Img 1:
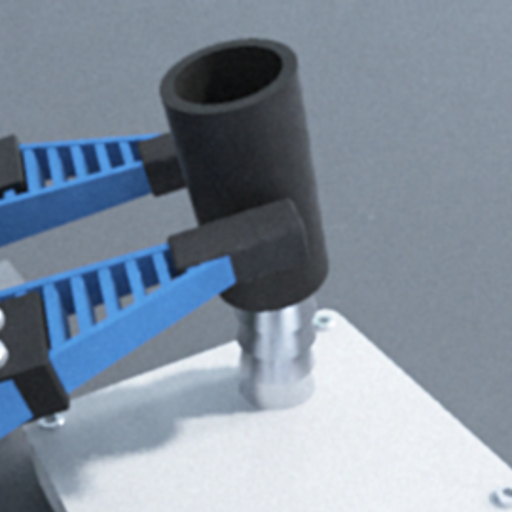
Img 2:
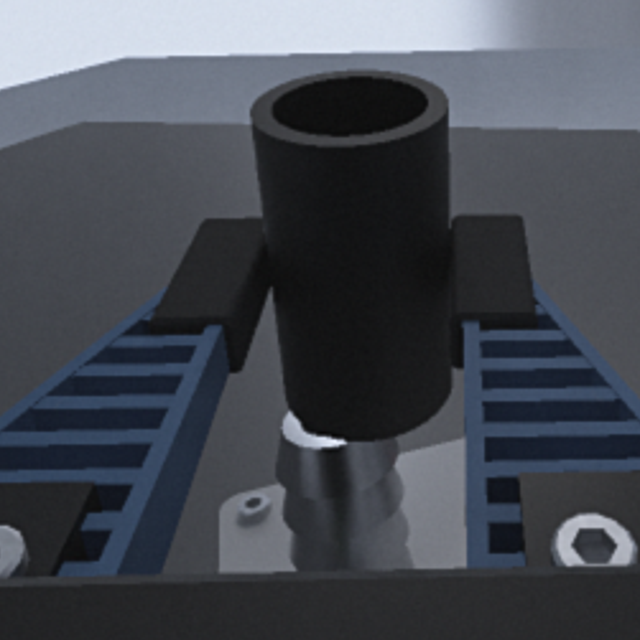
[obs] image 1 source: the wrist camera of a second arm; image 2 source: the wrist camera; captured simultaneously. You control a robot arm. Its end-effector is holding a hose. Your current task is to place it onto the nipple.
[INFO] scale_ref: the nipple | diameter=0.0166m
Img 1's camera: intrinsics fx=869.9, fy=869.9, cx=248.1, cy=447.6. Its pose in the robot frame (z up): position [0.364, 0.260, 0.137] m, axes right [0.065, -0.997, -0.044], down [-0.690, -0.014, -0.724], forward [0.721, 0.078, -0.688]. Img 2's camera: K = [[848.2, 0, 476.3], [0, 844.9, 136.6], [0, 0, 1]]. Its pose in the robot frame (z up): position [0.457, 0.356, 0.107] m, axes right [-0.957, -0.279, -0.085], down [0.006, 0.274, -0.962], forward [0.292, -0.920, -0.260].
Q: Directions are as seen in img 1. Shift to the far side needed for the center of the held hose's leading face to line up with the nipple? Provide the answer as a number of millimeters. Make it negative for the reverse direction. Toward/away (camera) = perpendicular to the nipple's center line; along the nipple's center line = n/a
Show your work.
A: Img 1: lower end at (271, 273), nipple at (274, 282)
Img 2: lower end at (370, 381), nipple at (331, 417)
Let g be the gap along the axis, d the offset away from img 1's camera, and s the offset to the right in img 1
s ≈ -0.5 mm
In img 1 it looks 1.6 mm out along the axis: 0.84 g + 0.54 d = 1.6
In img 2 it looks 5.4 mm across the axis (right is positive): -0.89 d + 0.45 s = 5.4
Solving: g = 6.0 mm, d = -6.3 mm
So: 6.3
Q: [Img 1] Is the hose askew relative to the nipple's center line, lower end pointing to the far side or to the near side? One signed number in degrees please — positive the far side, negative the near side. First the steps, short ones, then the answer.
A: If it were straight, the hose would be seen about 58° from end-on
It's seen about 51° from end-on
Its top leans 58 - 51 = 7° to the near side, so its lower end points to the far side
So: 7
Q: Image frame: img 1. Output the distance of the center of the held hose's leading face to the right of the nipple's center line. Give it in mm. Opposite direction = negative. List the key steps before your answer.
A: Lower end at (271, 273), nipple at (274, 282)
Gap along the axis ≈ 6.0 mm
Pushed straight on, it lands at (272, 301)
Its miss has a component of 2.8 px left
Scale that way ≈ 5.22 px/mm
Offset = 2.8 / 5.22 = 0.5 mm
So: -0.5
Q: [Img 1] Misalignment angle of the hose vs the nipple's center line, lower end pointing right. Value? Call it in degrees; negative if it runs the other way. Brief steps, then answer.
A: Lower end at (271, 273)
30 mm back along its center line: (239, 126)
If it were straight, that would be at (267, 113)
The difference has a component of 27.9 px left
At about 6.27 px/mm, that's 27.9 / 6.27 = 4.4 mm
Its top leans asin(4.4 / 30) = 8° that way, so its lower end points right
So: 8
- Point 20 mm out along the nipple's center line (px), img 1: (272, 187)
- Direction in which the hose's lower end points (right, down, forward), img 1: [0.19, 0.63, 0.76]
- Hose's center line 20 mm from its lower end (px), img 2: (360, 249)
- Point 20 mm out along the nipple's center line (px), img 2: (311, 279)
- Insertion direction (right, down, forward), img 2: [0.09, 0.96, 0.26]
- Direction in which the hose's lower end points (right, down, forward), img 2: [0.00, 0.91, 0.42]
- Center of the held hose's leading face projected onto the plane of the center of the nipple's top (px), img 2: (375, 422)
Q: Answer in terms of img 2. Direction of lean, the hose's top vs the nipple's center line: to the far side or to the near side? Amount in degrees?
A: 11° to the near side
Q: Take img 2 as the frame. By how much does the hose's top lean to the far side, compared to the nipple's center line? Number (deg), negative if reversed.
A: -11
